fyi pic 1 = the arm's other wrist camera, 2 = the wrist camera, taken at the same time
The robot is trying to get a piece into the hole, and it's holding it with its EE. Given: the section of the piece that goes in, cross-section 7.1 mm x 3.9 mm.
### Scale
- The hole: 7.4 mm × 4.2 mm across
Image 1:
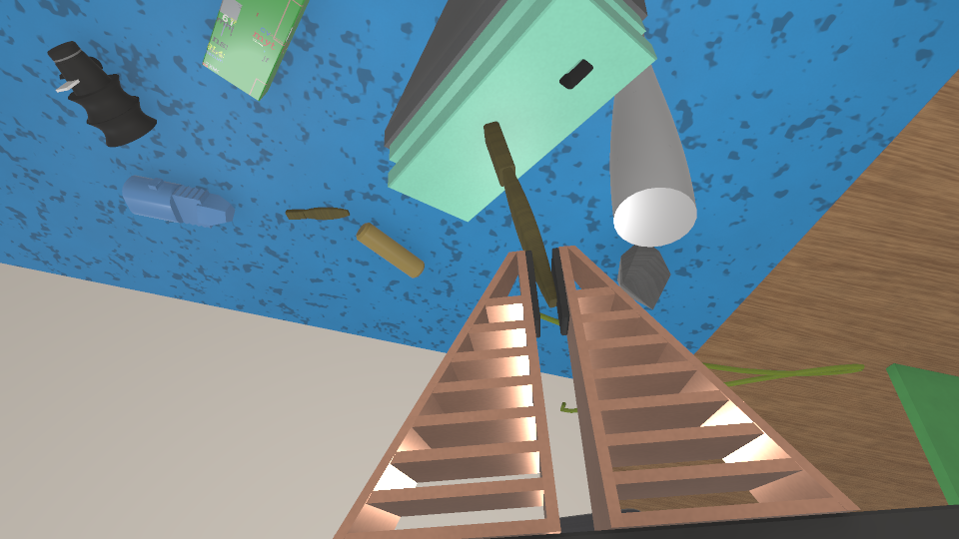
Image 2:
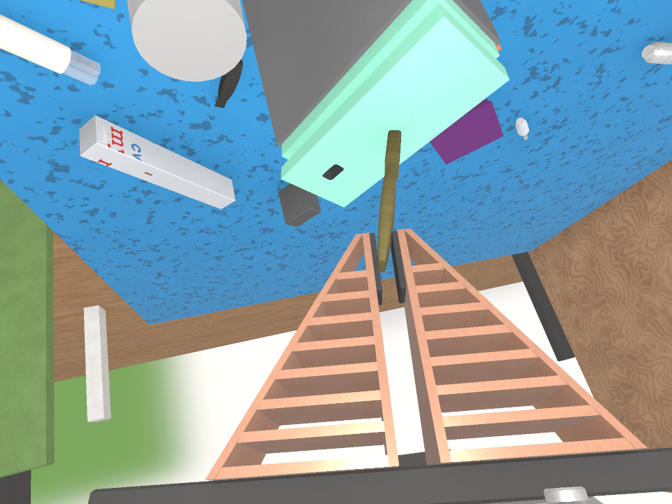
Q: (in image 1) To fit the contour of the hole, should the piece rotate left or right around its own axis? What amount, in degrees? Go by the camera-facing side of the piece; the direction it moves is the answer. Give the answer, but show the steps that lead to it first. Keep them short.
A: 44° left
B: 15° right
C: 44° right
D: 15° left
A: Across its tip, its midline runs from x=484, y=134 to x=499, y=130
Matched to the hole, that would run from x=485, y=129 to x=497, y=134
So it's rolled about 44° left
Answer: C
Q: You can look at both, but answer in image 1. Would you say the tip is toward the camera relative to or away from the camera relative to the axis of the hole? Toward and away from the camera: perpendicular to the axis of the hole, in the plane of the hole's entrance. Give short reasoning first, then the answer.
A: Image 1: tip at x=491, y=132, hole at x=576, y=74
Image 2: tip at x=394, y=139, hole at x=333, y=172
Let g be the gap along the axis, d the offset away from image 1's camera, and s the offset to the right in image 1
s ≈ -21.2 mm
In image 1 it looks 5.9 mm out along the axis: 0.62 g + 0.78 d + 0.11 s = 5.9
In image 2 it looks -8.5 mm out along the axis: 0.75 g - 0.65 d + 0.12 s = -8.5
Solving: g = 0.7 mm, d = 10.0 mm
Answer: Away
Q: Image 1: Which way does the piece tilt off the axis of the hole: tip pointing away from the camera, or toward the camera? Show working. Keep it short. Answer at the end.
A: Tip at x=491, y=132
30 mm back along its center line: x=528, y=235
If it were straight, that would be at x=502, y=230
The difference has a component of 12.3 px away from the camera
At about 2.82 px/mm, that's 12.3 / 2.82 = 4.4 mm
Its tail end leans asin(4.4 / 30) = 8° that way, so its tip points toward the camera
Answer: Toward
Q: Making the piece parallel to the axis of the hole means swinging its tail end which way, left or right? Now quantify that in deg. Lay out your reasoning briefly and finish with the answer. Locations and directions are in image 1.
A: Tip at x=491, y=132
30 mm back along its center line: x=528, y=235
If it were straight, that would be at x=502, y=230
The difference has a component of 23.9 px right
At about 4.69 px/mm, that's 23.9 / 4.69 = 5.1 mm
Its tail end leans asin(5.1 / 30) = 10° that way, so its tip points left
Answer: Left, 10°
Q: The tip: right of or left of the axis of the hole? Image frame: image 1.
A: Left
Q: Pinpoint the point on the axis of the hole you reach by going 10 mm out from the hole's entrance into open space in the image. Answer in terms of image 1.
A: x=583, y=104
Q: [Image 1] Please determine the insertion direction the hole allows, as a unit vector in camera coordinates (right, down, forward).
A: [-0.07, -0.84, 0.53]
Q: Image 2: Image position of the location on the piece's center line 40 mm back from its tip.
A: x=384, y=244
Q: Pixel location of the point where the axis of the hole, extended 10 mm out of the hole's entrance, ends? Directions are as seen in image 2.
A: x=334, y=196
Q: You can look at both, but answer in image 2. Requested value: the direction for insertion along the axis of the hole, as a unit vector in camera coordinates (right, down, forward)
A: [-0.05, -0.86, 0.51]
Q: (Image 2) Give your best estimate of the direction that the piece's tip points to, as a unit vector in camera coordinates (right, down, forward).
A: [0.15, -0.80, 0.59]
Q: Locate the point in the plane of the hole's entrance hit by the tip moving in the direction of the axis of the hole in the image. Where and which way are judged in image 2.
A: x=394, y=137
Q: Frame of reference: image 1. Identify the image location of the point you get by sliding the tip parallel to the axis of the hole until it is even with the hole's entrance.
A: x=491, y=129
